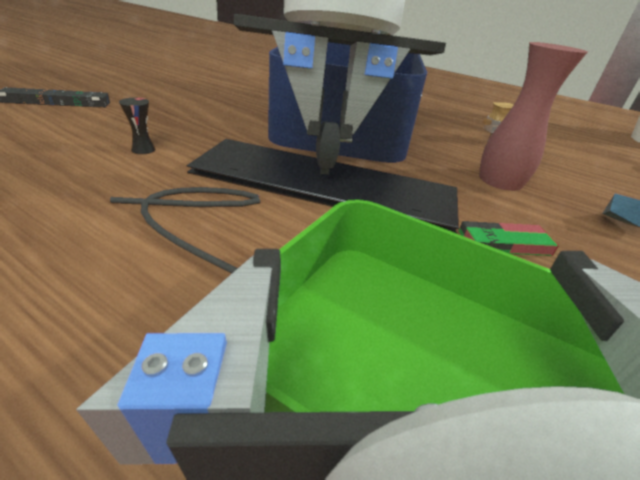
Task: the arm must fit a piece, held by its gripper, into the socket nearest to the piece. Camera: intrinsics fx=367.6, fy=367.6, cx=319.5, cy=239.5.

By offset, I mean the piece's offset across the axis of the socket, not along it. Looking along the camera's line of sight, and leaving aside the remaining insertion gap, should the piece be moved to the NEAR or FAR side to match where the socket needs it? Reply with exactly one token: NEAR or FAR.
NEAR
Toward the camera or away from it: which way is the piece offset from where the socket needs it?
Away
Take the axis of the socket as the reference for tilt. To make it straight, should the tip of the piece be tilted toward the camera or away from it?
The tip should be tilted 13° away from the camera.
